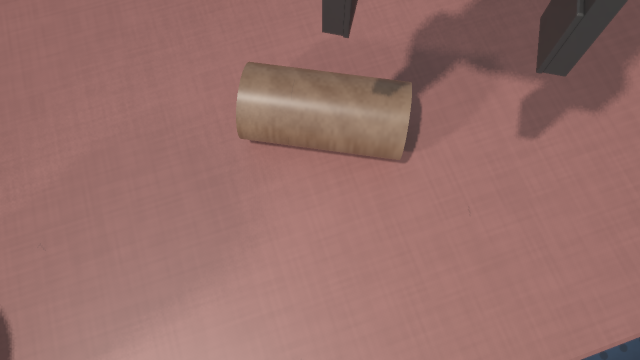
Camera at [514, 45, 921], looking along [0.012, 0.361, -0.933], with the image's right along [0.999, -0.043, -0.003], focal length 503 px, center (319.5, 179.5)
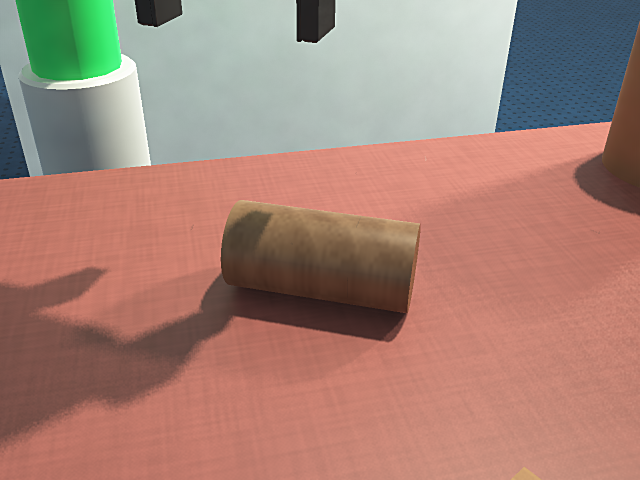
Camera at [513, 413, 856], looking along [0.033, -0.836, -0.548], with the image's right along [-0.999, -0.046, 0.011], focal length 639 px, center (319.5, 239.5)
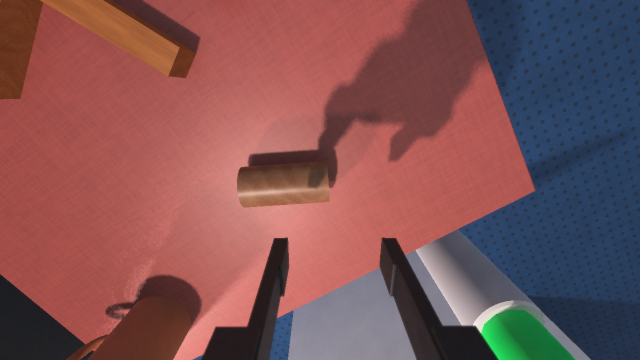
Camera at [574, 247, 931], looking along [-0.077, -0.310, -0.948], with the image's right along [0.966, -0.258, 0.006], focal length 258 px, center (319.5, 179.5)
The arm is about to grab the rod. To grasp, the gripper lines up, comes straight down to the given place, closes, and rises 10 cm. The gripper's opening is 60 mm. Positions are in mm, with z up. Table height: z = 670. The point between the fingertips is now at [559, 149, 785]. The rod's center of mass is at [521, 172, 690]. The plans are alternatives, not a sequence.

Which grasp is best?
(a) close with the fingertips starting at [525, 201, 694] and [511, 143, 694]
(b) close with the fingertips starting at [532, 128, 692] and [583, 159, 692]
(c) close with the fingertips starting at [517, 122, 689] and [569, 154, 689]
(a)
